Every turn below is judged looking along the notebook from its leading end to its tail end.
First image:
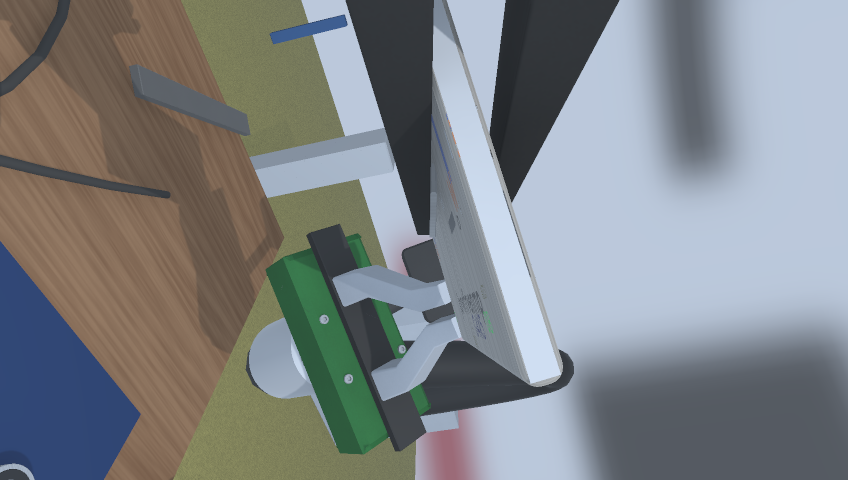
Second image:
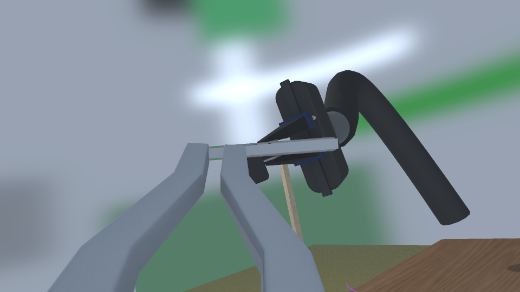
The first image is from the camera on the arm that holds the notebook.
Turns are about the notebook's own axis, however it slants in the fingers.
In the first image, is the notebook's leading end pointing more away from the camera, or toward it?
Away
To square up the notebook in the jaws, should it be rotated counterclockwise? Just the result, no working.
Yes
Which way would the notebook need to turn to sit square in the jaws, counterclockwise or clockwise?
Counterclockwise
